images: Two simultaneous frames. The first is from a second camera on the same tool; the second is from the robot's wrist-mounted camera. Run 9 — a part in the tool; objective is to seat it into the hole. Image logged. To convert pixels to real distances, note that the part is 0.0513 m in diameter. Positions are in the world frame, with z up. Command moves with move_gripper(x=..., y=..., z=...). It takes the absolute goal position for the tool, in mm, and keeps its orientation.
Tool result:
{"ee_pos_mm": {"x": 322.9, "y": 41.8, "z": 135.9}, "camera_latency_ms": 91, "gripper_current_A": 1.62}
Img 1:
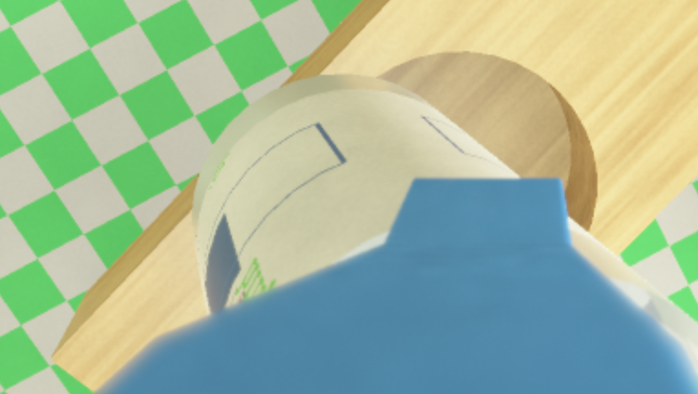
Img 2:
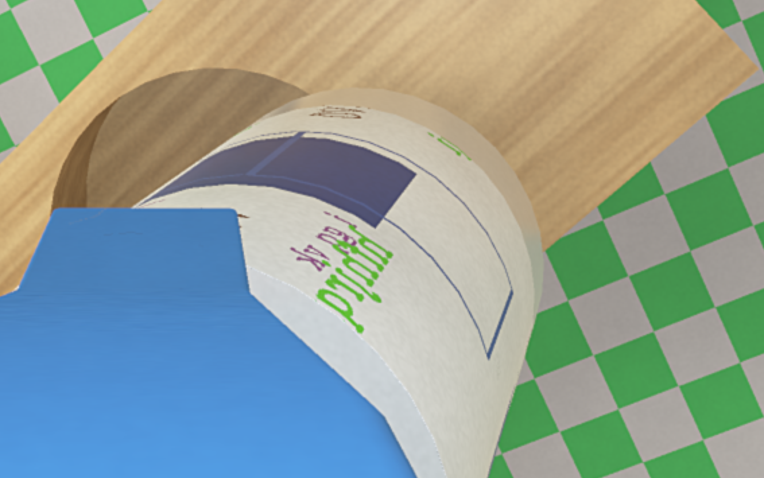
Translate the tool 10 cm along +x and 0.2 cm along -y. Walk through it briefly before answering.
Now at {"x": 322.9, "y": 41.8, "z": 135.9}
Move by {"x": 100.0, "y": -2.0, "z": 0.0}
x: 322.9 + 100.0 = 422.9
y: 41.8 - 2.0 = 39.8
z: 135.9 + 0.0 = 135.9
=> move_gripper(x=422.9, y=39.8, z=135.9)
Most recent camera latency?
91 ms
